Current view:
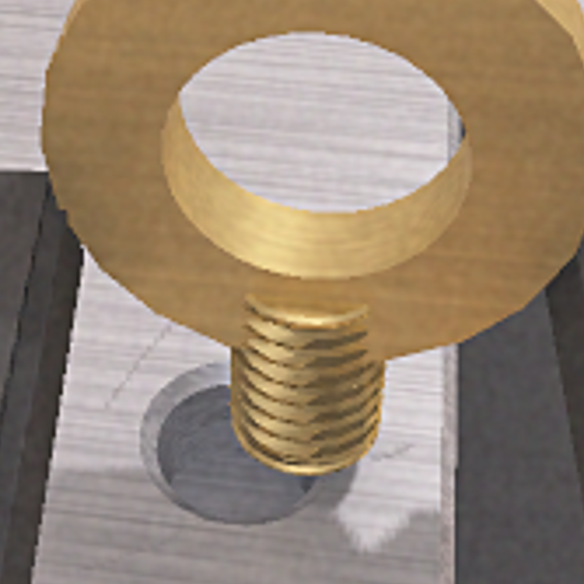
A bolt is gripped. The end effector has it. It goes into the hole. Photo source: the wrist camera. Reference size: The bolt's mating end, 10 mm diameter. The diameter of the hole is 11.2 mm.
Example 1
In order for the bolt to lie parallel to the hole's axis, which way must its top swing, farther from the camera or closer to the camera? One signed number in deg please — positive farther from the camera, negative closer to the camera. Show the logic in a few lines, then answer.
If it were straight, the bolt would be seen about 37° from end-on
It's seen about 42° from end-on
Its top leans 42 - 37 = 5° farther from the camera, so its tip points closer to the camera
Answer: -5

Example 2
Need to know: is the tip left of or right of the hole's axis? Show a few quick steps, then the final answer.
Tip at [305, 422], hole at [239, 439]
Gap along the axis ≈ 2.1 mm
Pushed straight in, it lands at [303, 440]
Its miss has a component of 63.1 px right
Scale that way ≈ 15.05 px/mm
Offset = 63.1 / 15.05 = 4.2 mm
Answer: right

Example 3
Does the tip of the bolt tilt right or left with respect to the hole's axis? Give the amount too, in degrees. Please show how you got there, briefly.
Tip at [305, 422]
30 mm back along its center line: [323, 36]
If it were straight, that would be at [346, 71]
The difference has a component of 25.7 px left
At about 19.36 px/mm, that's 25.7 / 19.36 = 1.3 mm
Its top leans asin(1.3 / 30) = 2° that way, so its tip points right
Answer: right, 2°

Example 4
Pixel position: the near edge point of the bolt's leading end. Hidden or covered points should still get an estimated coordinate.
[301, 478]

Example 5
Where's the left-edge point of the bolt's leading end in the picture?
[232, 417]

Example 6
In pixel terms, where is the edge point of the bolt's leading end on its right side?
[378, 427]

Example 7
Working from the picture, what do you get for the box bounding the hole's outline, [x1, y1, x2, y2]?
[156, 373, 323, 510]

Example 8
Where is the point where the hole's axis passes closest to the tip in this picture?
[241, 420]
